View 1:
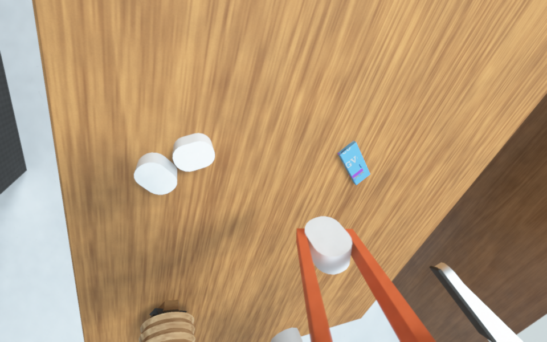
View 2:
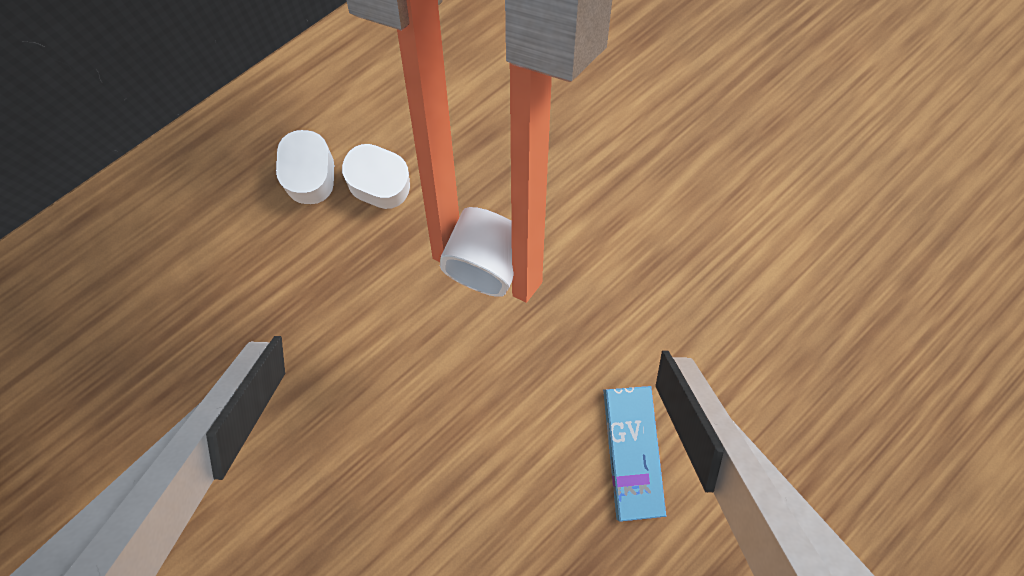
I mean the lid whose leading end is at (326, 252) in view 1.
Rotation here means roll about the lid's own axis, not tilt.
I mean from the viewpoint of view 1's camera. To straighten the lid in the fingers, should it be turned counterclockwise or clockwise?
Clockwise
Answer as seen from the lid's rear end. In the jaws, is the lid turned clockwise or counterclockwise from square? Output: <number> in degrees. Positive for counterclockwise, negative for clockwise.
+21
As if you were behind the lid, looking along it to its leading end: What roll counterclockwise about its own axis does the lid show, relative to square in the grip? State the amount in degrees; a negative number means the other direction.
+21
